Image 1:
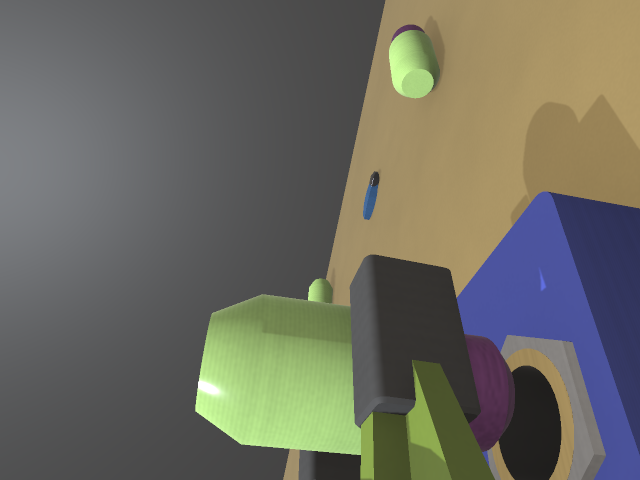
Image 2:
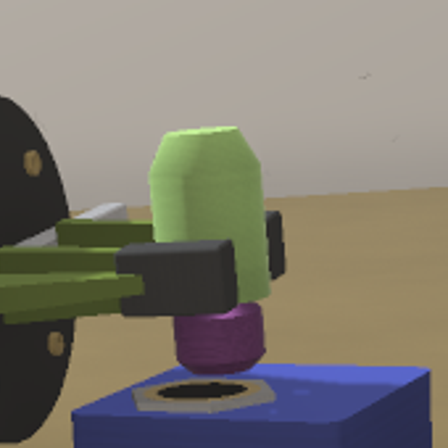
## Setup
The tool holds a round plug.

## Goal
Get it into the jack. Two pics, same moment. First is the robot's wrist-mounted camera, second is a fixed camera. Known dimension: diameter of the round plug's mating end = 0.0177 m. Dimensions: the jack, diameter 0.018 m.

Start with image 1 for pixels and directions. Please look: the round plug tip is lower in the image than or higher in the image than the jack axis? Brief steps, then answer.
Leading end at (493, 393), jack at (525, 424)
Gap along the axis ≈ 4.4 mm
Pushed straight in, it lands at (518, 397)
Its miss has a component of 26.5 px up in the image
Scale that way ≈ 6.62 px/mm
Offset = 26.5 / 6.62 = 4.0 mm
=> Higher

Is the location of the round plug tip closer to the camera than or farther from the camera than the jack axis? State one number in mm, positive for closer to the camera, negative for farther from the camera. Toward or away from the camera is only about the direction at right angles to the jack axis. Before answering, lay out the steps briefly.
Image 1: leading end at (493, 393), jack at (525, 424)
Image 2: leading end at (222, 369), jack at (201, 390)
Let g be the gap along the axis, d the offset away from image 1's camera, and s the offset downward in image 1
s ≈ -4.0 mm
In image 1 it looks 4.7 mm out along the axis: 0.86 g + 0.51 d + 0.01 s = 4.7
In image 2 it looks 4.2 mm across the axis (right is positive): 0.73 d - 0.69 s = 4.2
Solving: g = 4.3 mm, d = 2.0 mm
=> -2.0

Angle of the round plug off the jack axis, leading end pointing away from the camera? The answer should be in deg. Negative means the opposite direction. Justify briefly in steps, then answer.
If it were straight, the round plug would be seen about 63° from end-on
It's seen about 60° from end-on
Its tail end leans 63 - 60 = 3° closer to the camera, so its leading end points farther from the camera
=> +3

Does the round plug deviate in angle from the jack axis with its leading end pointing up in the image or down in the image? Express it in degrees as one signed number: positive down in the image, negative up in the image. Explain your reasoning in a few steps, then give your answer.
Leading end at (493, 393)
30 mm back along its center line: (310, 373)
If it were straight, that would be at (310, 369)
The difference has a component of 3.6 px down in the image
At about 6.77 px/mm, that's 3.6 / 6.77 = 0.5 mm
Its tail end leans asin(0.5 / 30) = 1° that way, so its leading end points up in the image
=> -1
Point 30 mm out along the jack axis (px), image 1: (337, 400)
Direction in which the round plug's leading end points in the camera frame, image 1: [0.98, 0.15, 0.15]
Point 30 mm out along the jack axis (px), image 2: (194, 238)
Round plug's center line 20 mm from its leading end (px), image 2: (213, 267)
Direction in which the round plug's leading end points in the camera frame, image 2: [0.09, 0.95, 0.29]
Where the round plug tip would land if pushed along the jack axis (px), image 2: (223, 391)
